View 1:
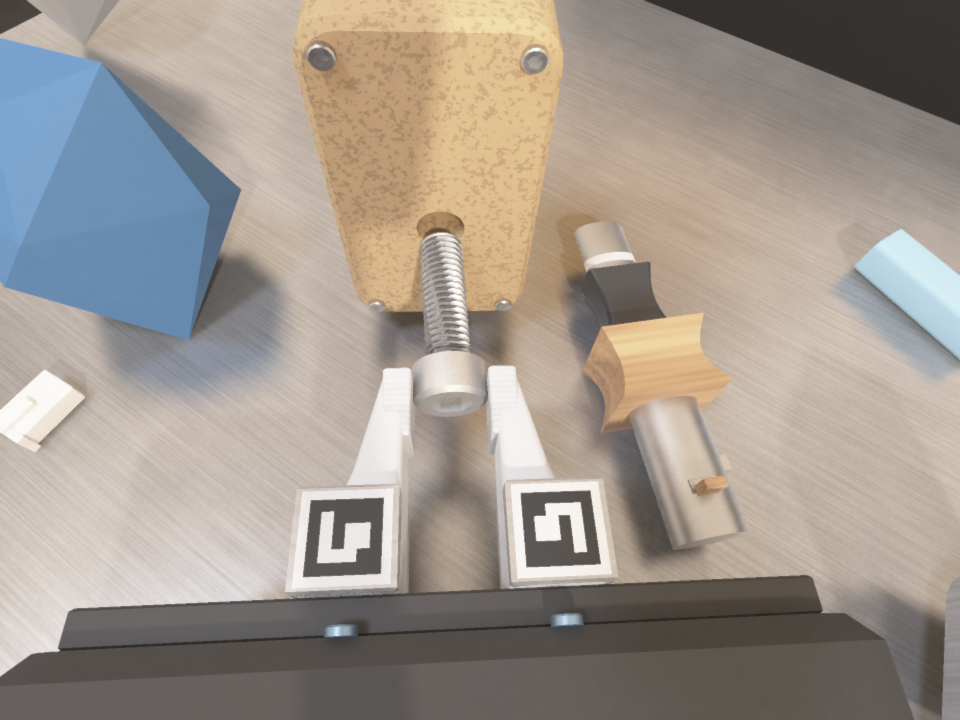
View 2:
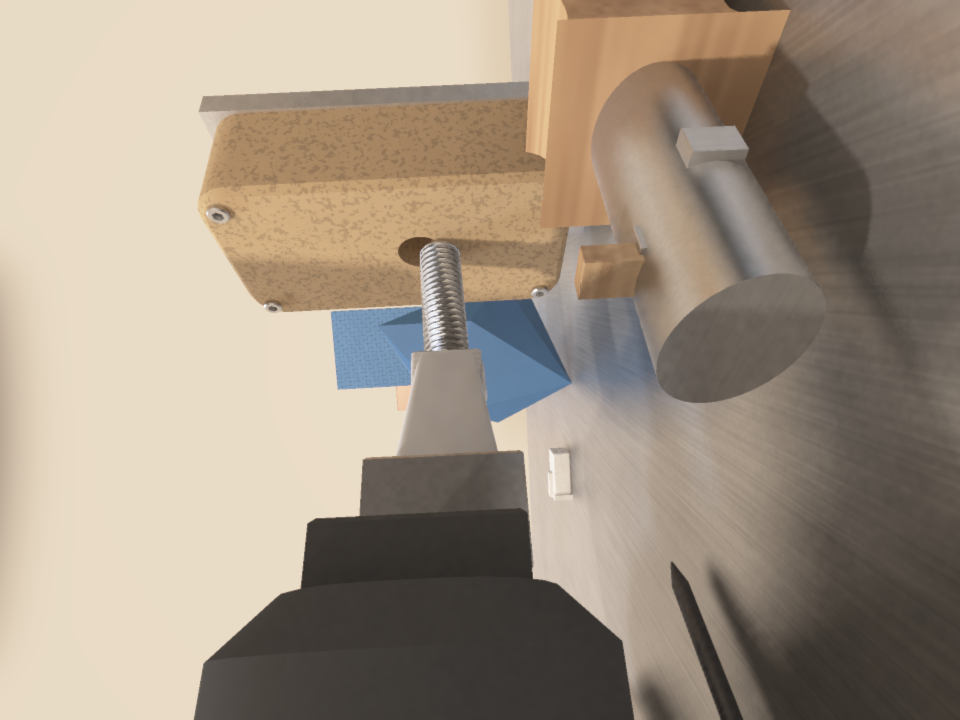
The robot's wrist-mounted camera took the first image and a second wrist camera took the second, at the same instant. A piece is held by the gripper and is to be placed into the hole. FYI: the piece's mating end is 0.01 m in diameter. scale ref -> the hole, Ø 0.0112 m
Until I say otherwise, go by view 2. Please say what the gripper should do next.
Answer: Swing the piece's back end 3° further from the camera, pivoting on its tip. Shift the piece 0.46 cm to the left. Then push it straight in.

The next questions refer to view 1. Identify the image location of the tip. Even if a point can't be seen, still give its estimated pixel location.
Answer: (441, 244)

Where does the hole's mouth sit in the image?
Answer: (440, 228)

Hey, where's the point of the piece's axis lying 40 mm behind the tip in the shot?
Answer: (450, 399)

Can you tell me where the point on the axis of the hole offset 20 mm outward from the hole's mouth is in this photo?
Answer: (441, 299)

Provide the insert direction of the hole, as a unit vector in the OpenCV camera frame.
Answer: [-0.04, -0.88, 0.48]

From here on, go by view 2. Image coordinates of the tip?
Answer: (439, 253)

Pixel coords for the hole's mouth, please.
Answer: (420, 252)

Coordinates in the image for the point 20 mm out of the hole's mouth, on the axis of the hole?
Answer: (421, 320)

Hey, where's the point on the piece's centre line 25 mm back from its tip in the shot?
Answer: (445, 339)

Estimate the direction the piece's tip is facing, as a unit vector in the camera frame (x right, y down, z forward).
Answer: [-0.09, -0.85, 0.52]

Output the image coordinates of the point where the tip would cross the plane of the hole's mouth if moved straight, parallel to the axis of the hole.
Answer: (439, 251)

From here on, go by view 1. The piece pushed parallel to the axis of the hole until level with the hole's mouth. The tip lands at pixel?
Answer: (441, 241)

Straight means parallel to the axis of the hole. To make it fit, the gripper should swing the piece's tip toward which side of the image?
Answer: Right
